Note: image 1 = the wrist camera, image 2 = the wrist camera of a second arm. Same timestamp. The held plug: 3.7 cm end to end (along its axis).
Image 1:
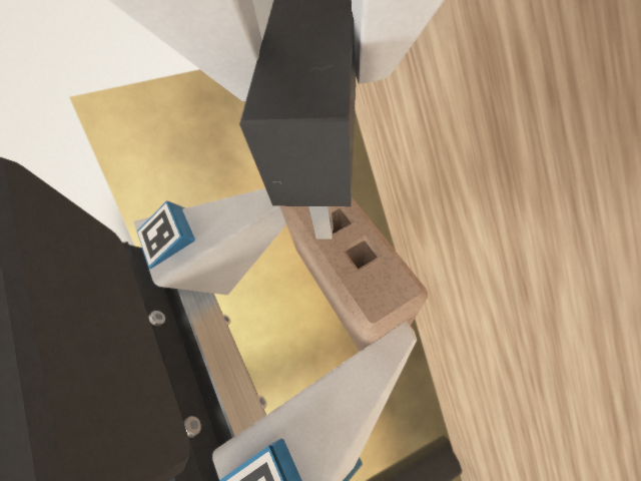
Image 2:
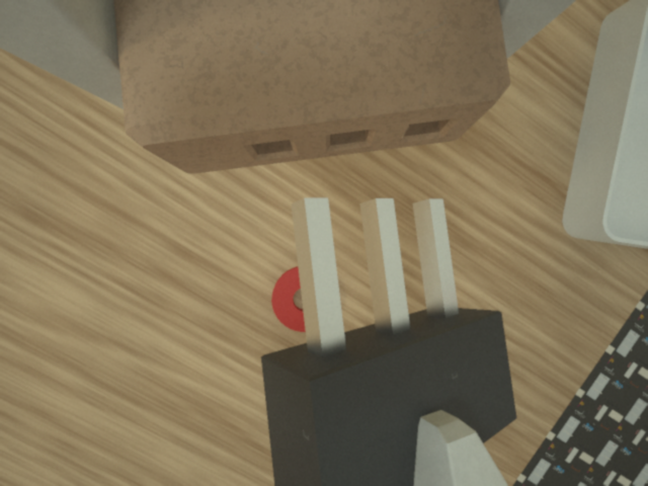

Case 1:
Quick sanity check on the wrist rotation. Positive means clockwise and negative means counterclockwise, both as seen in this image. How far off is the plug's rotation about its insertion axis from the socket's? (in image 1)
35°
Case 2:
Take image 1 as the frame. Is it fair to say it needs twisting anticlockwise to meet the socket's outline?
Yes
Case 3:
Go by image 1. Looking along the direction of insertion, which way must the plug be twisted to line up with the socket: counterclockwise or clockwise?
counterclockwise
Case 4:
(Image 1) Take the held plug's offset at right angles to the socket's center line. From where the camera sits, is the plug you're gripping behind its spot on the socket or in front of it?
Behind
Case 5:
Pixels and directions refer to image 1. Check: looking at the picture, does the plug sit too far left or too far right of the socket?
Too far left
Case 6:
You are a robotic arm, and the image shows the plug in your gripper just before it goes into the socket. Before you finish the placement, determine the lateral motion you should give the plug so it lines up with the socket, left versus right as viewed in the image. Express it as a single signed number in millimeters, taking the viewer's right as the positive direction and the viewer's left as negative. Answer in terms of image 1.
+1.1 mm
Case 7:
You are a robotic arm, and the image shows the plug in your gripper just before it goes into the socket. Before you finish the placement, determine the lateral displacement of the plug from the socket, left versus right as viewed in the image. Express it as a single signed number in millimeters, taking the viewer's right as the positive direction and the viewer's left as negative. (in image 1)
-1.1 mm
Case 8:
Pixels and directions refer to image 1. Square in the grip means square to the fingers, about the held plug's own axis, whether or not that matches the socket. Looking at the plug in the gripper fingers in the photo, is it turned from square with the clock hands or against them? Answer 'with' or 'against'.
with
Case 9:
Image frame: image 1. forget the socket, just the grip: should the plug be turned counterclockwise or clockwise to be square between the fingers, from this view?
counterclockwise
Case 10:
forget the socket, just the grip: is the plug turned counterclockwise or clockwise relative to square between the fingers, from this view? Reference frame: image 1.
clockwise
